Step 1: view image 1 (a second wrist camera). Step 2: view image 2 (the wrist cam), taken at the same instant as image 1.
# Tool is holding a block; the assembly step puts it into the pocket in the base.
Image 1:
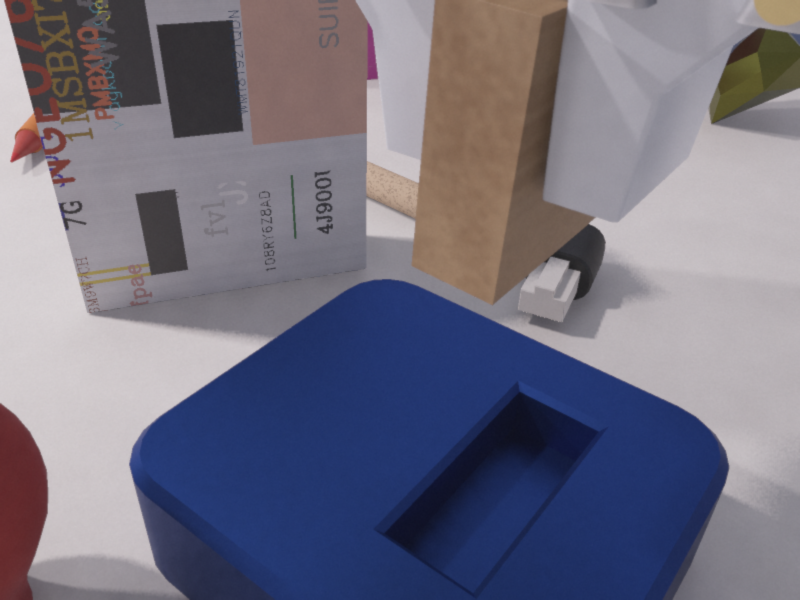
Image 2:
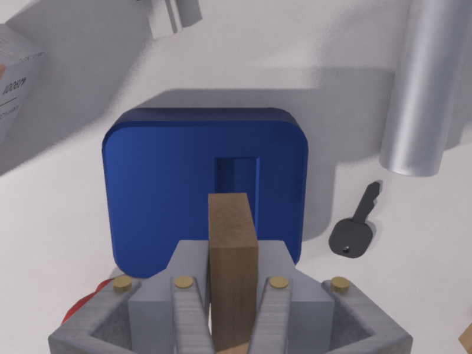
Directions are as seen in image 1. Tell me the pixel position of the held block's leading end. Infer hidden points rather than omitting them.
(525, 228)
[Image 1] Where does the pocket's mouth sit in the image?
(500, 473)
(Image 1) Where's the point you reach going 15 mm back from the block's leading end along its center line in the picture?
(544, 126)
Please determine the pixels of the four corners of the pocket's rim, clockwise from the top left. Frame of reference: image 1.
(520, 386), (600, 426), (473, 588), (384, 528)
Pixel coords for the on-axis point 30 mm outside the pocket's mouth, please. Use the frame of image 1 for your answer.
(523, 328)
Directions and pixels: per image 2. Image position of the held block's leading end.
(227, 243)
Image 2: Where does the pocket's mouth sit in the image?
(236, 204)
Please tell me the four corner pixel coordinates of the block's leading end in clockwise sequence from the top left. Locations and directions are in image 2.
(208, 193), (246, 192), (244, 288), (209, 290)
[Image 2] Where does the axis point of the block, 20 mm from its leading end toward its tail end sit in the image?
(231, 278)
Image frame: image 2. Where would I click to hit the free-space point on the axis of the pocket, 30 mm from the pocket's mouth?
(239, 240)
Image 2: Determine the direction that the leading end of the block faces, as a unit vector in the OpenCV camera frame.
[-0.07, -0.37, 0.93]
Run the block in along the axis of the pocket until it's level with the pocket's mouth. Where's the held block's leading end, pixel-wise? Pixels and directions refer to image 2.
(225, 192)
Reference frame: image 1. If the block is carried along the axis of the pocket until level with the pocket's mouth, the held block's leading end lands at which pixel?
(493, 439)
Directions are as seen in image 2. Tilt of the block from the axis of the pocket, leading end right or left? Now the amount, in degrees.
2.0° left
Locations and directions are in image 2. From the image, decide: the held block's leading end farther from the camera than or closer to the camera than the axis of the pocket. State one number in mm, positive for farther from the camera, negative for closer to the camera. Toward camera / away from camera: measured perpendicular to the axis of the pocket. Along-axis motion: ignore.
-6.0
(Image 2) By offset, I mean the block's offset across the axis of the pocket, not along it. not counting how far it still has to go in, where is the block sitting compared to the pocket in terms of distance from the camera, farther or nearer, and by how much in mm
nearer, 6.0 mm
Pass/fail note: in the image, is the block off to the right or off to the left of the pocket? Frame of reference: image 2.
Off to the left
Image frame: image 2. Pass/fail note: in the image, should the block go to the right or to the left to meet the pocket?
To the right
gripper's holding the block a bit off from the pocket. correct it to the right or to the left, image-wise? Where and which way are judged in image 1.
to the right
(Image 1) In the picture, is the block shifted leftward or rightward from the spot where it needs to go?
It's shifted leftward.
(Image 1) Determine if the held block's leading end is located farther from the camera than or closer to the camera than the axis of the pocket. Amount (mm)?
7.2 mm farther
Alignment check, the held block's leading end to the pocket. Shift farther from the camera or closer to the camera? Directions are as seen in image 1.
Closer
